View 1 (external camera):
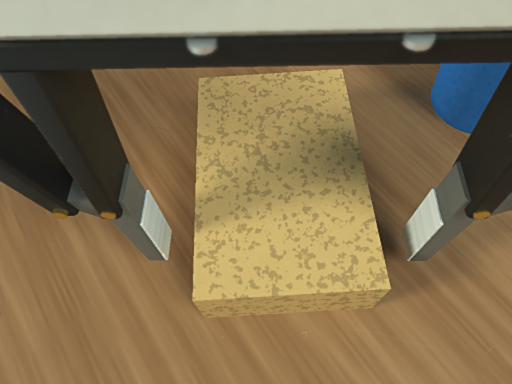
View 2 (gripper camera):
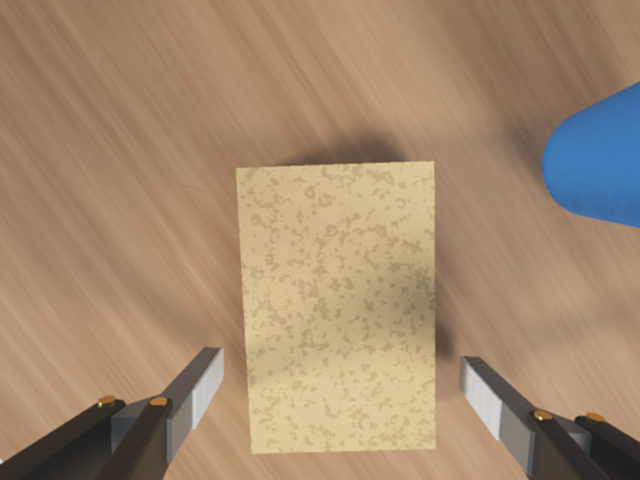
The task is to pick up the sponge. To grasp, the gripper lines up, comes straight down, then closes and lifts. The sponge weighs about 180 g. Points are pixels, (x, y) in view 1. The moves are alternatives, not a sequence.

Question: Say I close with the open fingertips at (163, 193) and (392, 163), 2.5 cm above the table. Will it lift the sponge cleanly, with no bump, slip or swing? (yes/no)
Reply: yes

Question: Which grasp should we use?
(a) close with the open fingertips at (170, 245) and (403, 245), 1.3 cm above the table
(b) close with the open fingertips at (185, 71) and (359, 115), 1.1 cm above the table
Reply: (a)

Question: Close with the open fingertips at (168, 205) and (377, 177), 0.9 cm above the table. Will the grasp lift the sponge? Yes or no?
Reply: Yes

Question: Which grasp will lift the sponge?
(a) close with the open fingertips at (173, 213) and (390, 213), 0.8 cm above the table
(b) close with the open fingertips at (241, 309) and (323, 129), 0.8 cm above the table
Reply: (a)

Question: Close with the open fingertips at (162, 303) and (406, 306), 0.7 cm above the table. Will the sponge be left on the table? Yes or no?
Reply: No

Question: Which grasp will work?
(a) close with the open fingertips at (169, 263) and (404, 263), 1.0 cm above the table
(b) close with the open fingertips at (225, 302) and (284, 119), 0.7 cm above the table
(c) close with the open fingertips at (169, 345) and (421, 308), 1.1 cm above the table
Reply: (a)
